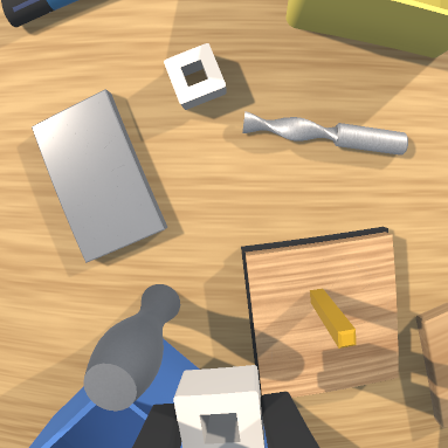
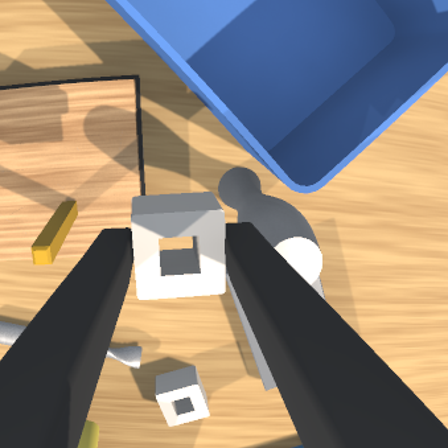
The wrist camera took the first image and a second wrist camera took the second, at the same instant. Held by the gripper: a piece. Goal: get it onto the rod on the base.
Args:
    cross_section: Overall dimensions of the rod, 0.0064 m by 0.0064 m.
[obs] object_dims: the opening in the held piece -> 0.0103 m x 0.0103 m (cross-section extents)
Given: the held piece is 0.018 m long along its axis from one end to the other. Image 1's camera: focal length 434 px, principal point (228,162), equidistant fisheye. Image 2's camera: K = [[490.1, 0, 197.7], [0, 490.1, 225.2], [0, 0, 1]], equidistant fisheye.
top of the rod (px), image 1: (347,339)
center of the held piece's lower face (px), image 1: (224,399)
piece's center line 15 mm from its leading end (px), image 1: (220,422)
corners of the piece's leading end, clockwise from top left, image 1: (182,370), (257,364), (264,425), (193,430)
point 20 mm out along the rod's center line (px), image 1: (363,362)
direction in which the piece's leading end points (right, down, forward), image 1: [0.05, 0.05, 1.00]
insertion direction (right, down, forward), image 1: [0.01, 0.04, 1.00]
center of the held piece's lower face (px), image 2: (174,232)
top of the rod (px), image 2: (40,256)
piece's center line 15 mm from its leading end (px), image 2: (178,251)
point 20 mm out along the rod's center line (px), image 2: (26,281)
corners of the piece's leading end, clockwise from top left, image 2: (131,196), (213,191), (215,266), (137,272)
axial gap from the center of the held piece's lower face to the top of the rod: 12.5 mm
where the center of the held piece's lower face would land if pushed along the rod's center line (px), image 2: (173,220)
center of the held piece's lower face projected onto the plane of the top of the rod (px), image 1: (224,382)
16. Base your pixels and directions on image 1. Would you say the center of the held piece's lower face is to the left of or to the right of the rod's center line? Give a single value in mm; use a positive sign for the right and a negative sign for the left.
-44.6
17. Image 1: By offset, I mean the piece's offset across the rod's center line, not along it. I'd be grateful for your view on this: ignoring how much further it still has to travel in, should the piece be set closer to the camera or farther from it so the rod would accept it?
closer
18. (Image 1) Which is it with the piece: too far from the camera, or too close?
Too far from the camera, 3.0 mm.
